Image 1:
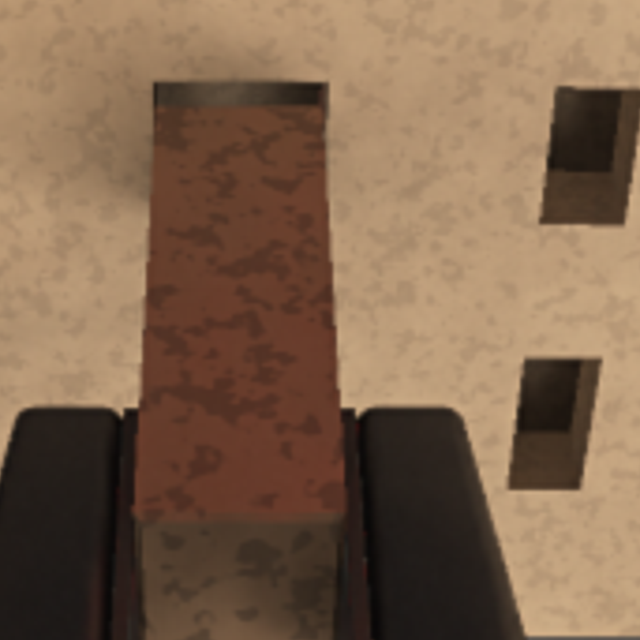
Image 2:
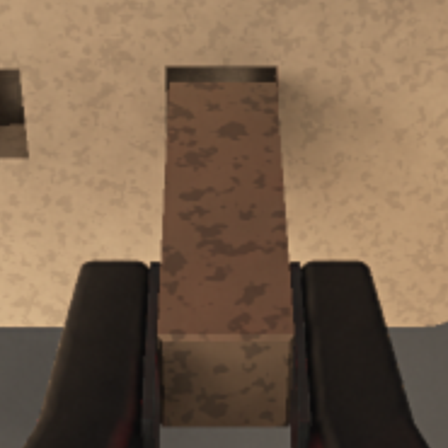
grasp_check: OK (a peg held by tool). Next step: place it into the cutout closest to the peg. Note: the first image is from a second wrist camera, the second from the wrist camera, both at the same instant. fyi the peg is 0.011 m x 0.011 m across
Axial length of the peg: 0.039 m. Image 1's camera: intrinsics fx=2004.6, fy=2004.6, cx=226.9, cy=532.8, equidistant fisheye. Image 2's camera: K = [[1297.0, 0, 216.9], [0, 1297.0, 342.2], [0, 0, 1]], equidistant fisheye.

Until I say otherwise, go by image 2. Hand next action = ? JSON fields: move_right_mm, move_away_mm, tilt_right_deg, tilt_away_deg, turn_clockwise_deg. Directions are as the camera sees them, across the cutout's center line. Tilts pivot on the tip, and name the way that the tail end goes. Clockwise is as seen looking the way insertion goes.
{"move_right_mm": -0.1, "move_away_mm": 0.0, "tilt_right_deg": 0, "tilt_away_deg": 0, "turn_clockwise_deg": 0}
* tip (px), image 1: (238, 171)
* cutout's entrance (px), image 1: (239, 153)
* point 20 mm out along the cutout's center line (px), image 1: (241, 340)
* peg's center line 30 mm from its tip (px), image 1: (239, 477)
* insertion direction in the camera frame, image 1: [0.00, -0.71, 0.70]
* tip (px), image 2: (222, 123)
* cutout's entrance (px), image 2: (222, 113)
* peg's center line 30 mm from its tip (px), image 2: (224, 315)
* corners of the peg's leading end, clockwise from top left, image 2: (169, 80), (276, 79), (273, 166), (171, 166)
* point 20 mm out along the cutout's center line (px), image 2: (222, 229)
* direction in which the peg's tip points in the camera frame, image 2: [0.00, -0.69, 0.72]
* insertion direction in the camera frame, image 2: [0.00, -0.69, 0.72]
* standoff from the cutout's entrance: 2.1 mm
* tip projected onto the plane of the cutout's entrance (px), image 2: (222, 113)
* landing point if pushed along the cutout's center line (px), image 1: (238, 154)
